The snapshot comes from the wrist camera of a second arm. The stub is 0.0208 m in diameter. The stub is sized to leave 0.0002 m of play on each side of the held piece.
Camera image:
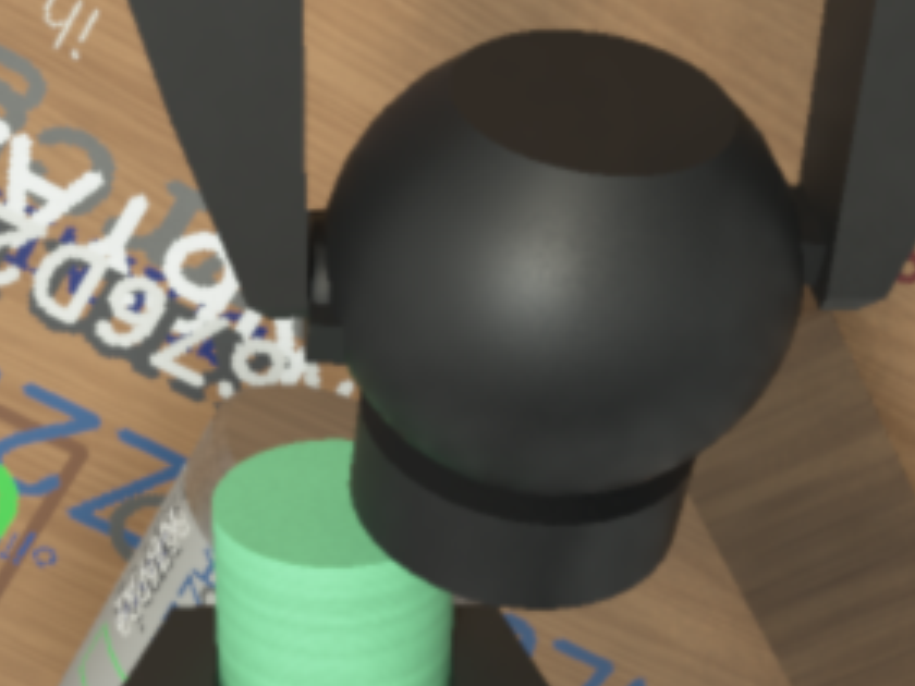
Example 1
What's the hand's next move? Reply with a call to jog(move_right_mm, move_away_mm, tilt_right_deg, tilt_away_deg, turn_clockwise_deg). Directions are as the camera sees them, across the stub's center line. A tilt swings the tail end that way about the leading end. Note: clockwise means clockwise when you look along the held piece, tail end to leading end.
jog(-14.9, 3.7, -6, 9, 0)
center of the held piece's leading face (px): x=511, y=497
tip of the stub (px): x=333, y=500
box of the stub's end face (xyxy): [212, 440, 455, 567]
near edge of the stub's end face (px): x=327, y=568
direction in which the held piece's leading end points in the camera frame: [-0.08, 0.75, 0.66]
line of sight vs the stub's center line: 58.3 deg
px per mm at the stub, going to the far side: 6.2
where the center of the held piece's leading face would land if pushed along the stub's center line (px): x=510, y=528
